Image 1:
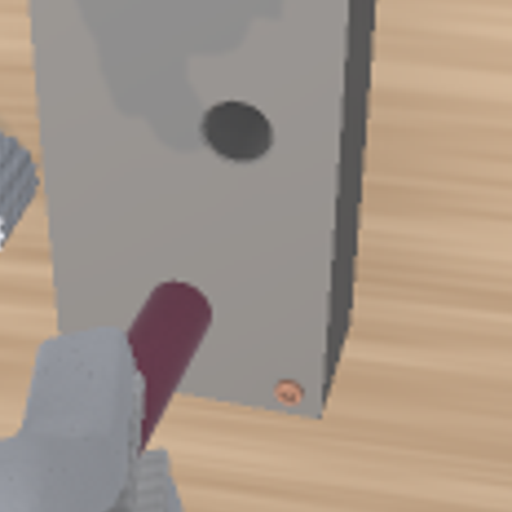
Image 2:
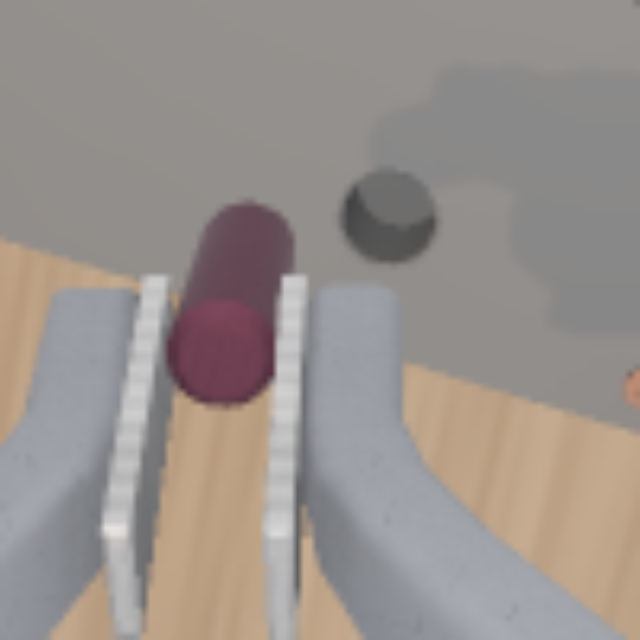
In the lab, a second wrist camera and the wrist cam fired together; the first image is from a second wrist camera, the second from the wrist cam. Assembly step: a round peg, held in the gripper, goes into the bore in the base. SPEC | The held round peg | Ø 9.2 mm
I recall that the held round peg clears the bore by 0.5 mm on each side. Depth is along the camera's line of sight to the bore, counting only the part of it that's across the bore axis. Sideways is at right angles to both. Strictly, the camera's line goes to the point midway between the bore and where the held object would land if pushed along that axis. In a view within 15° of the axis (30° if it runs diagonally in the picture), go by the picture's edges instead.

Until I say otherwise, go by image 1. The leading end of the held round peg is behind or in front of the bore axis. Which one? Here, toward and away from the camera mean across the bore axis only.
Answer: behind
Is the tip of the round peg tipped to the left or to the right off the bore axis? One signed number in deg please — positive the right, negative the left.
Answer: 3.4
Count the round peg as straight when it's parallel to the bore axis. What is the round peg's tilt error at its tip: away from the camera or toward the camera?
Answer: The tip is off by 4.3° away from the camera.
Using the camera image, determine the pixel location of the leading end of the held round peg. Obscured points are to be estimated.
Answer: (182, 305)
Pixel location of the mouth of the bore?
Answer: (237, 133)
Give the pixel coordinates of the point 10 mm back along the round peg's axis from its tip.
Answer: (158, 347)
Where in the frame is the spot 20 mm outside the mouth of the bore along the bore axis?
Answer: (199, 211)
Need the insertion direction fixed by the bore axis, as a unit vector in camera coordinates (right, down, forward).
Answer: [0.26, -0.70, 0.67]
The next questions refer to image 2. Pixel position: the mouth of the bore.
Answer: (388, 220)
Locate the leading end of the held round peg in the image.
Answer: (248, 246)
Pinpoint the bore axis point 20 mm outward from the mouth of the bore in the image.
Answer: (369, 271)
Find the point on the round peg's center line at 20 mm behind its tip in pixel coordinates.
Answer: (233, 306)
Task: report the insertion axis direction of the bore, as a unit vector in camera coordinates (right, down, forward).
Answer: [0.10, -0.33, 0.94]
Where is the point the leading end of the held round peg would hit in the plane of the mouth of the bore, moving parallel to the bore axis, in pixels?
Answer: (286, 182)
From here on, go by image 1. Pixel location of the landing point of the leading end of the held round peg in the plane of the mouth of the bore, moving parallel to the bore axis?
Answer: (231, 199)
